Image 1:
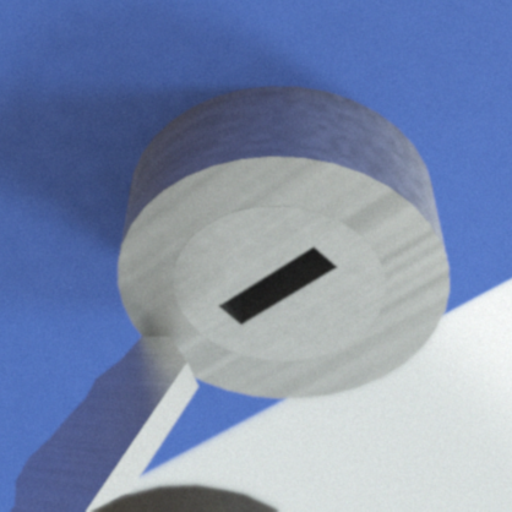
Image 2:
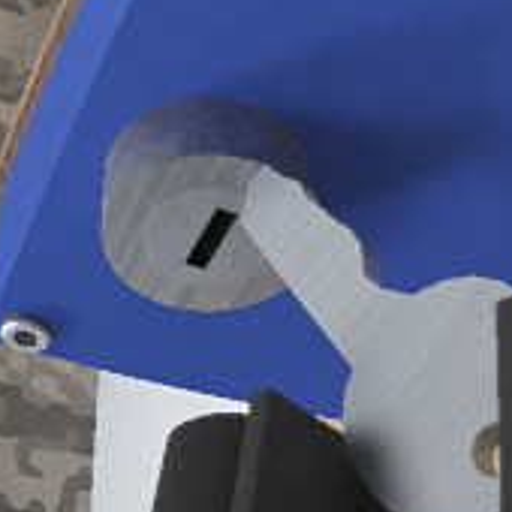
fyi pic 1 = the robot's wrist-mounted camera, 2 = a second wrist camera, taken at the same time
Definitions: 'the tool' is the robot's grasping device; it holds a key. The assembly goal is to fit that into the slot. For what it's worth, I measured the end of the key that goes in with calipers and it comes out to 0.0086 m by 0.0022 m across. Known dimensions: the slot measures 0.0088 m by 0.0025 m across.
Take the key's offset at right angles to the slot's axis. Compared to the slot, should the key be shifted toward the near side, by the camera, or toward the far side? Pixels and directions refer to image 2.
Toward the far side, 8.5 mm.
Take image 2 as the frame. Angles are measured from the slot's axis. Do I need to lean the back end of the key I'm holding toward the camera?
No.
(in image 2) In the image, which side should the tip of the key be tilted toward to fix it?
Right
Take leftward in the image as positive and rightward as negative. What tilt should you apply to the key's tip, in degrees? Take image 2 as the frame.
-20.2°
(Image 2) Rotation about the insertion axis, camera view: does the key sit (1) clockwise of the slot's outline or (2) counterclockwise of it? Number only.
1
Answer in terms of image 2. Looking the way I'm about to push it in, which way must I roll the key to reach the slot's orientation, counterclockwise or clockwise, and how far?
Counterclockwise, 21.3°.
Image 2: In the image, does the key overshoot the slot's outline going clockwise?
Yes.
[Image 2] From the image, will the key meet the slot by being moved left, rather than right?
Yes
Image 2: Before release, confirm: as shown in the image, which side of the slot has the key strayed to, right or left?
Right
